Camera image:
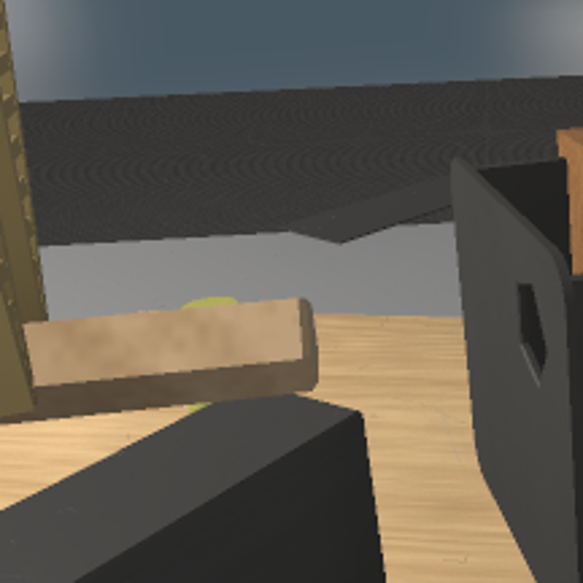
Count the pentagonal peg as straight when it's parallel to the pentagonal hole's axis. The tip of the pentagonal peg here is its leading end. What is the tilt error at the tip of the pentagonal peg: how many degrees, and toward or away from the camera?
8° toward the camera
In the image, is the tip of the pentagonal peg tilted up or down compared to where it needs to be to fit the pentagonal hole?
down
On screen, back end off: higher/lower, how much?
Higher, 3°
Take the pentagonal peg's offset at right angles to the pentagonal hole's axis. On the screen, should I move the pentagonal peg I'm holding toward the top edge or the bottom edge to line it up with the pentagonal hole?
bottom
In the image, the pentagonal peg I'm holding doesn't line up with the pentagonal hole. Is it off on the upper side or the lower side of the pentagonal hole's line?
upper
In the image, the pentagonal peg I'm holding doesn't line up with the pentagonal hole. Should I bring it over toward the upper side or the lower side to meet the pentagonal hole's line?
lower
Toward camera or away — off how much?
4.0 mm toward the camera.
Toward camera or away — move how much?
4.0 mm away from the camera.
